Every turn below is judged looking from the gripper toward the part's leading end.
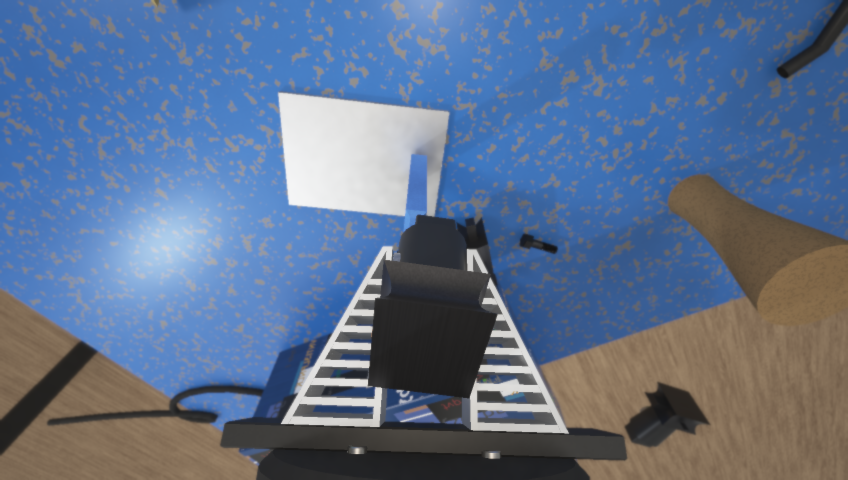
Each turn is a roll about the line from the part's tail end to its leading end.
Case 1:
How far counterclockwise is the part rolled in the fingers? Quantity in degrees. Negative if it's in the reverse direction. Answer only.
-5.8
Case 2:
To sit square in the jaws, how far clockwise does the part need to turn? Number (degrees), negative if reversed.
-5.8
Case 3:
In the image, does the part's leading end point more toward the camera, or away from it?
Away
